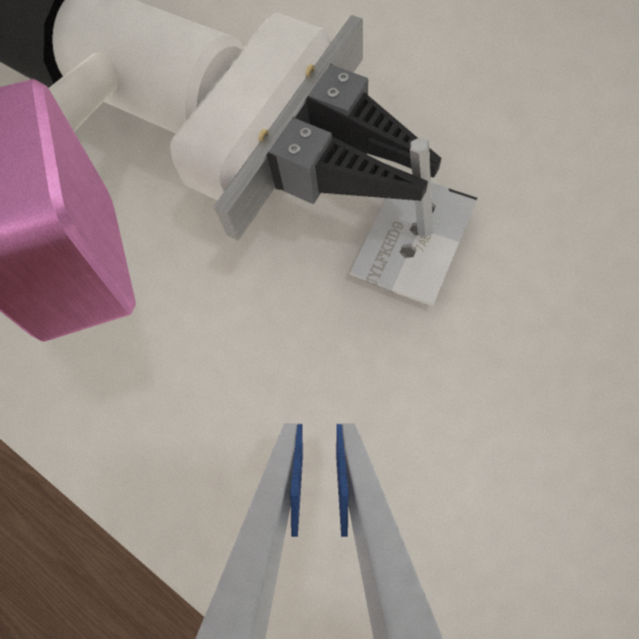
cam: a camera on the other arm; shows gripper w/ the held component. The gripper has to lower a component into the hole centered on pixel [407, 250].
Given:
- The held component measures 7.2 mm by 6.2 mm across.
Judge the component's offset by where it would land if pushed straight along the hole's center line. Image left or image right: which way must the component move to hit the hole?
Image left

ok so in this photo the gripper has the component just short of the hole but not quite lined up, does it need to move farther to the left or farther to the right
farther to the left

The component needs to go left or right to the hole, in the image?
Left

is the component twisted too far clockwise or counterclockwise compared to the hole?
counterclockwise

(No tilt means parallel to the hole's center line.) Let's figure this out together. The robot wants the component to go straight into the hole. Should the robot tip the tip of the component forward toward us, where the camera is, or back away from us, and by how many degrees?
Back away from us, 3 degrees.

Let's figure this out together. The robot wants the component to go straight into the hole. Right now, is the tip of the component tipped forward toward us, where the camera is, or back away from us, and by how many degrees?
Forward toward us, 3 degrees.

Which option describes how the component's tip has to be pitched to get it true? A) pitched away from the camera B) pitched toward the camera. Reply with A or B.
A

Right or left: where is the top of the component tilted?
left

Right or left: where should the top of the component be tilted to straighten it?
right

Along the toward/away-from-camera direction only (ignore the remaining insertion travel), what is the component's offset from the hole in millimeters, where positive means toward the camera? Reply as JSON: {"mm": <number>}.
{"mm": -9}

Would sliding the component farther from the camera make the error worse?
Yes

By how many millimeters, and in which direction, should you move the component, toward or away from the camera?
9 mm toward the camera
